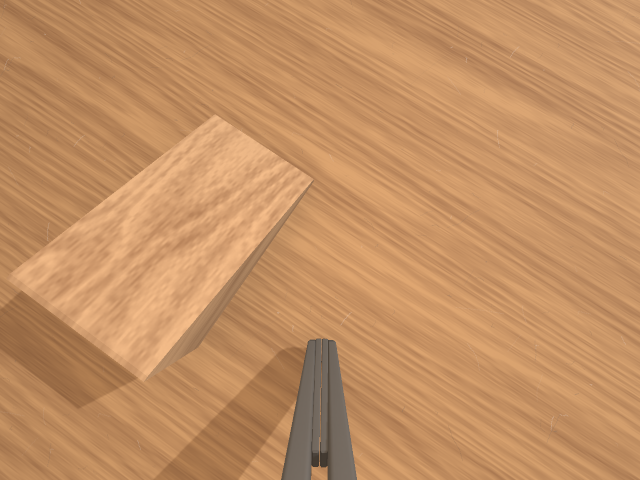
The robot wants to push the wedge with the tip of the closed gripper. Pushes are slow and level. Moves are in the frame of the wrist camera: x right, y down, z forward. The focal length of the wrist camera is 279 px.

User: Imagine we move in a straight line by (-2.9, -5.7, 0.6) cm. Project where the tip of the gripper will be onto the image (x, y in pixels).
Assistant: (256, 213)

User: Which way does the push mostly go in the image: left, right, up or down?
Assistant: up

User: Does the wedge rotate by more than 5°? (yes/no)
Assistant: yes

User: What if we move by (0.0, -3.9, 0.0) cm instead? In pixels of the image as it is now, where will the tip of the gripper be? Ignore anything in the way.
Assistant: (321, 254)

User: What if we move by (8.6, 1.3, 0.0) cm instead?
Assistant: (525, 376)
